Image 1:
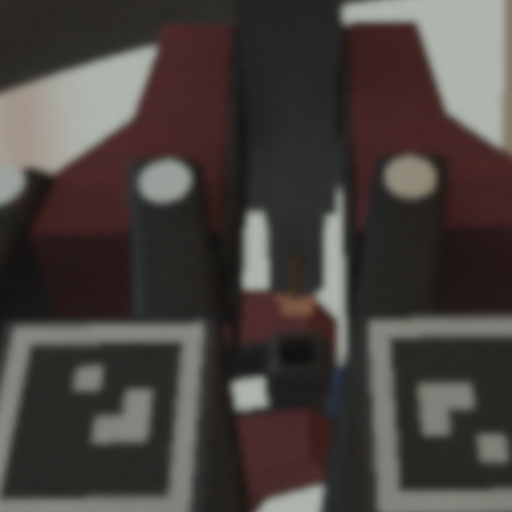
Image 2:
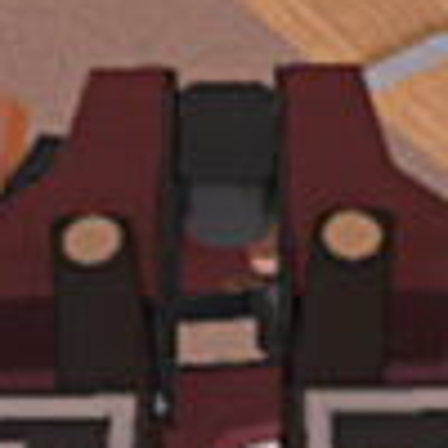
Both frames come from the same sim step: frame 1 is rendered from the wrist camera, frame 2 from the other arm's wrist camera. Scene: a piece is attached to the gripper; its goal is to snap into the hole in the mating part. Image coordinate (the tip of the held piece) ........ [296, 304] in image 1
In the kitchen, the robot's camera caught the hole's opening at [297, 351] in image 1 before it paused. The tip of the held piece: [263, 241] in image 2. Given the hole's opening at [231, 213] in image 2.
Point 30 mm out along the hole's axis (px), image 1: [293, 277]
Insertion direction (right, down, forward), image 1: [0.00, 0.59, 0.81]
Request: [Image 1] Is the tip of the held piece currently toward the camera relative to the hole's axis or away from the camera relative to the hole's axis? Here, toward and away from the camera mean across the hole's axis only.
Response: Away
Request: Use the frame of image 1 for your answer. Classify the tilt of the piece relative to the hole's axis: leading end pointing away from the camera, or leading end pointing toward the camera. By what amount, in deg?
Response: Toward, 6°
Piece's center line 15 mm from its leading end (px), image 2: [275, 274]
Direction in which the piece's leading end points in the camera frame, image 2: [-0.11, -0.45, -0.89]
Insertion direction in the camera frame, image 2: [0.00, -0.46, -0.89]
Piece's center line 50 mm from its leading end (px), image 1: [293, 97]
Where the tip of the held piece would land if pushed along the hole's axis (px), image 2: [262, 212]
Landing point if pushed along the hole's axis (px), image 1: [298, 328]
